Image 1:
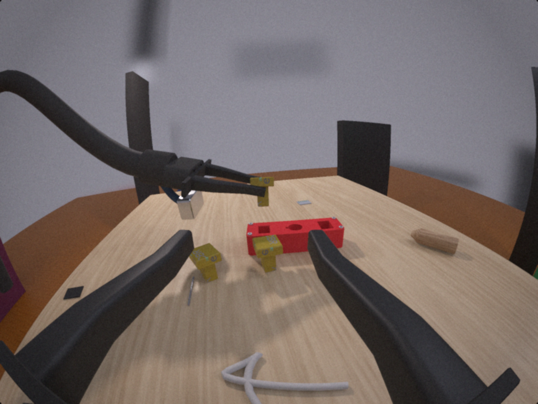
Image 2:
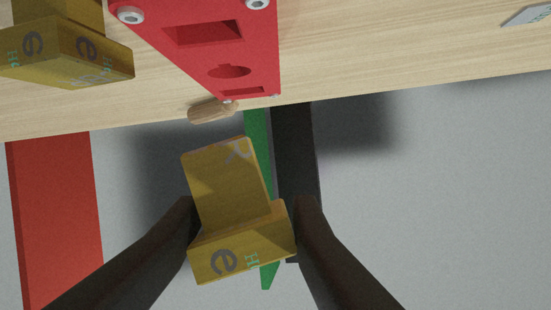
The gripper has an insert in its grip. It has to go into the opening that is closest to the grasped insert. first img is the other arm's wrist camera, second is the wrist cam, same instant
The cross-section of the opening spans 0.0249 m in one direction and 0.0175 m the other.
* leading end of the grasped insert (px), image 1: [263, 205]
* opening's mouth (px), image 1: [264, 229]
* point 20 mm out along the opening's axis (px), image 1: [263, 217]
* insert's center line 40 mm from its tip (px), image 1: [262, 178]
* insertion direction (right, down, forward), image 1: [0.05, 0.95, 0.32]
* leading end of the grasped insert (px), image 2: [216, 144]
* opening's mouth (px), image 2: [204, 35]
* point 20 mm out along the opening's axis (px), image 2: [209, 91]
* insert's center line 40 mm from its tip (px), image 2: [251, 248]
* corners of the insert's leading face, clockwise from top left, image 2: [183, 153], [242, 134], [246, 136], [194, 152]
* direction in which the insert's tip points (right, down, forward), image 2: [-0.31, -0.95, -0.02]
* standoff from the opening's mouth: 39 mm
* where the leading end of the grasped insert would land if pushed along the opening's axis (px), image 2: [205, 37]
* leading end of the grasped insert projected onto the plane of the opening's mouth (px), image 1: [265, 229]
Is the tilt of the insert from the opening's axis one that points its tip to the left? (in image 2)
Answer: yes
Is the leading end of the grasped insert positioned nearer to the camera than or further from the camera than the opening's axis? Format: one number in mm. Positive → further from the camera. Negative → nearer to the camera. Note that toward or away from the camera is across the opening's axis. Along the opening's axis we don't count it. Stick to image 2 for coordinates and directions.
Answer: 2
